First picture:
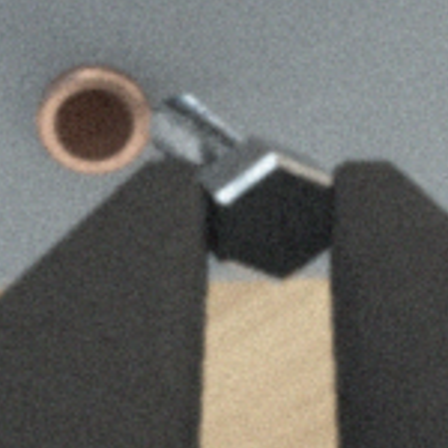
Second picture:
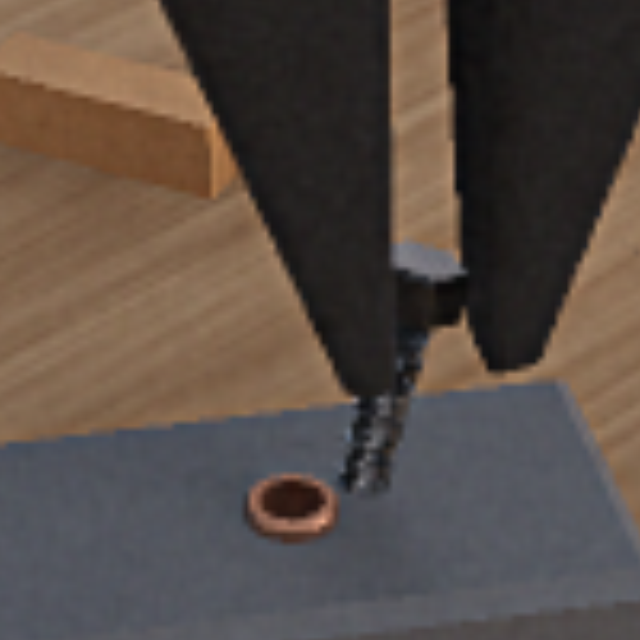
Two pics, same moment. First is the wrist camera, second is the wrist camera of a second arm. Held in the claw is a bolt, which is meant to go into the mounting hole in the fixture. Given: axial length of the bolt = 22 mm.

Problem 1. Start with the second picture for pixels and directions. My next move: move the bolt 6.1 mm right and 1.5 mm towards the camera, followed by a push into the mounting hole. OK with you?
Not yet. That move goes the wrong way. Tilt the bolt's tail end 13° left and 10° towards the camera, pivoting on its tip. Shift the bolt 6.1 mm left and 1.5 mm towards the camera. Then slide it straight in.
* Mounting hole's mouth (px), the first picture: (93, 125)
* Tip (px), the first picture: (179, 125)
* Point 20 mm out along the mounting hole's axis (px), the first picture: (89, 253)
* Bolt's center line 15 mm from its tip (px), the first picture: (243, 188)
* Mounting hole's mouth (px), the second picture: (291, 499)
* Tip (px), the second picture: (360, 483)
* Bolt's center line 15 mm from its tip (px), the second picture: (402, 333)
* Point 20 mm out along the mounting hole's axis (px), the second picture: (293, 312)
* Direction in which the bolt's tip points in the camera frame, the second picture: [-0.21, 0.86, 0.47]
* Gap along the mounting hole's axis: 0.8 mm
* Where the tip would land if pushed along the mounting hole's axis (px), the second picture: (360, 490)
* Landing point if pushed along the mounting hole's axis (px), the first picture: (178, 121)
